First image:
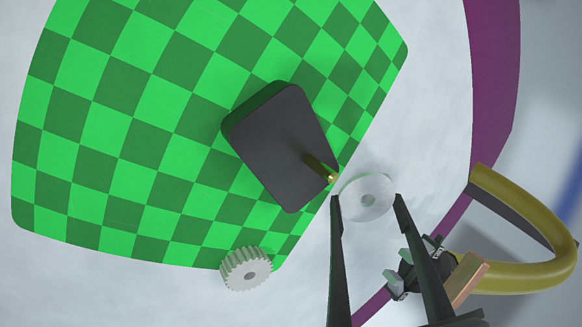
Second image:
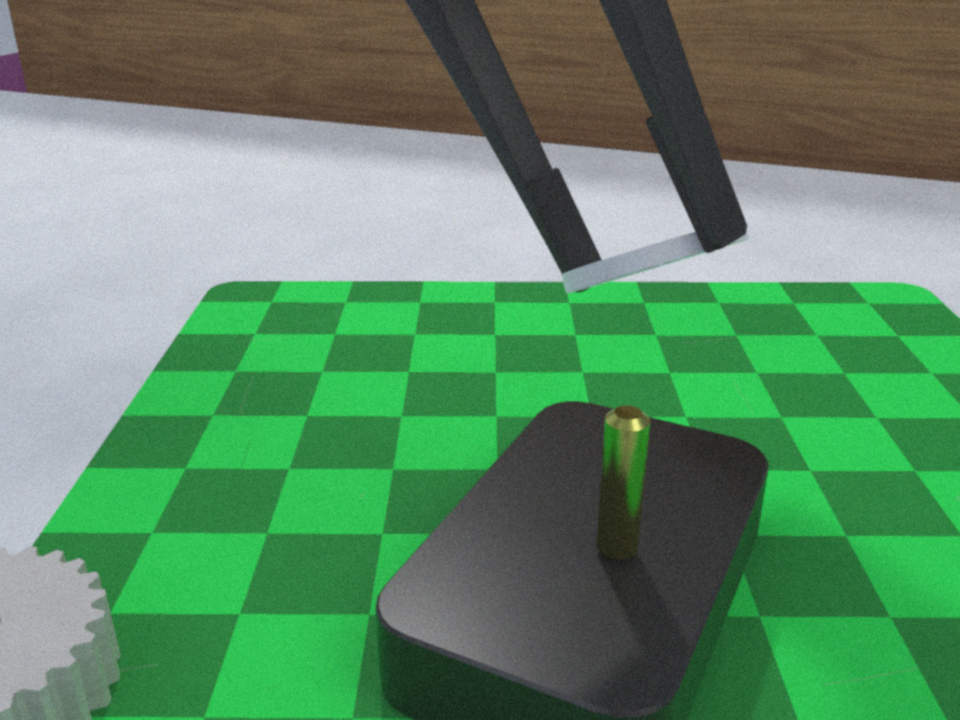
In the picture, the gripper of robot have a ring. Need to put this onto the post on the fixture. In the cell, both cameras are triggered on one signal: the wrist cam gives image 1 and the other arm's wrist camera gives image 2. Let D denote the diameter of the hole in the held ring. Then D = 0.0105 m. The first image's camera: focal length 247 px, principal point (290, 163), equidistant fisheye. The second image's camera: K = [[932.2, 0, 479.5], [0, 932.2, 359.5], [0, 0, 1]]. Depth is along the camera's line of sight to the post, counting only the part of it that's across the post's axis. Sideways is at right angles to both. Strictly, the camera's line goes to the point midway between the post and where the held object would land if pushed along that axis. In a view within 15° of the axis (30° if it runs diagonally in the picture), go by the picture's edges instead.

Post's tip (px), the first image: (334, 179)
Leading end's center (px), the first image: (365, 196)
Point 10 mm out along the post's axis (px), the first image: (343, 185)
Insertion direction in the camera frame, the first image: [-0.50, -0.43, 0.76]
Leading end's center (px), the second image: (656, 267)
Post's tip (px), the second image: (628, 412)
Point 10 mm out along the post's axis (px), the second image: (631, 371)
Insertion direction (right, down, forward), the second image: [0.00, 0.89, 0.46]
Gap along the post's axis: 32.2 mm
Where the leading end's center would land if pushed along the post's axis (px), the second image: (643, 405)
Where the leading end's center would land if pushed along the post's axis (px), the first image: (335, 173)

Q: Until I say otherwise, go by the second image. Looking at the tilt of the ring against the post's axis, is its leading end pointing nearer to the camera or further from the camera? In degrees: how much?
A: Nearer, 22 deg

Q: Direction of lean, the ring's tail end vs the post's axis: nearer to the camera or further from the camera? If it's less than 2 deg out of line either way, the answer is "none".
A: Further

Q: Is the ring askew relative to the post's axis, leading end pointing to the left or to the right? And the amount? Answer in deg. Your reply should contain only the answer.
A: Right, 21 deg

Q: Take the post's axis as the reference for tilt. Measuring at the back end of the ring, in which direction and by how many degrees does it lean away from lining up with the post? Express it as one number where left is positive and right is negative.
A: +21°

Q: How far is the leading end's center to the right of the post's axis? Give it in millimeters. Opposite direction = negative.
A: 3.2

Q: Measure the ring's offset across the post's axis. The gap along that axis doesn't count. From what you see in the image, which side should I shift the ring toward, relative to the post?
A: The left

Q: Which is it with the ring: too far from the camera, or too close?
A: Too far from the camera, 3.6 mm.

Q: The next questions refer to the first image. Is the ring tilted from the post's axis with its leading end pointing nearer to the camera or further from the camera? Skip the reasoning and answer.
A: Further

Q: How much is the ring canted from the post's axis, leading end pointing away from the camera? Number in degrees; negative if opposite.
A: 22
